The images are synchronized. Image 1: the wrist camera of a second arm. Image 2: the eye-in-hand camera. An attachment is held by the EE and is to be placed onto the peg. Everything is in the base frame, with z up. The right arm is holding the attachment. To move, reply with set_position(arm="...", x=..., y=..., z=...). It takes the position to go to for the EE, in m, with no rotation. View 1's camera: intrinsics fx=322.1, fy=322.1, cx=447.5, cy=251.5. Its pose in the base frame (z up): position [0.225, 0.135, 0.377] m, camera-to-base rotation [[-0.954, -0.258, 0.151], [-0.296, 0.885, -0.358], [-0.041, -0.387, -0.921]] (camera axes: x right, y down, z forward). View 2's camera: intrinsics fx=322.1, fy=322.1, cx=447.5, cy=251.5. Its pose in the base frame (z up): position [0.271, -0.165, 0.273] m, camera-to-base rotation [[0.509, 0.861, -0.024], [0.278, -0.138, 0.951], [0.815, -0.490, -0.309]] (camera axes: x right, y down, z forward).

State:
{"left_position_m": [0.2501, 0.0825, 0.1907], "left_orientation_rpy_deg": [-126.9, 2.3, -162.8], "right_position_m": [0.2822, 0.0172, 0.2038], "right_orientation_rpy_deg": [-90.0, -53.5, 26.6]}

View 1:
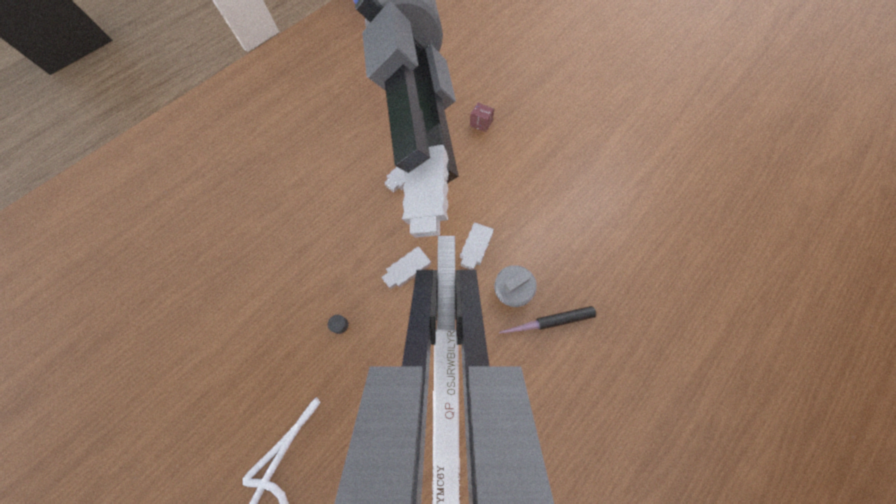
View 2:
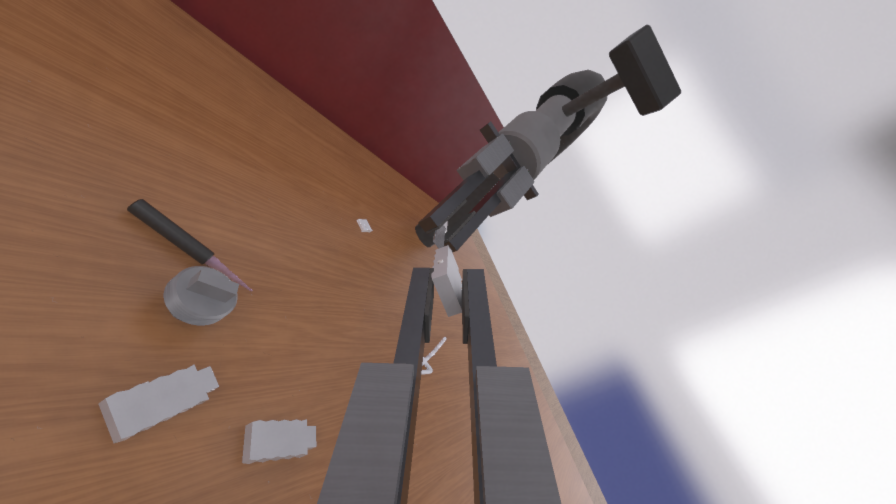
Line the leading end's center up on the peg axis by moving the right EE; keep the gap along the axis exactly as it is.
set_position(arm="right", x=0.2695, y=0.0133, z=0.2033)
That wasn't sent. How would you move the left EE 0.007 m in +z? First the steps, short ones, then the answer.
Now at [0.2501, 0.0825, 0.1907]
Move by [0.0000, 0.0000, 0.0070]
x: 0.2501 + 0.0000 = 0.2501
y: 0.0825 + 0.0000 = 0.0825
z: 0.1907 + 0.0070 = 0.1977
=> set_position(arm="left", x=0.2501, y=0.0825, z=0.1977)
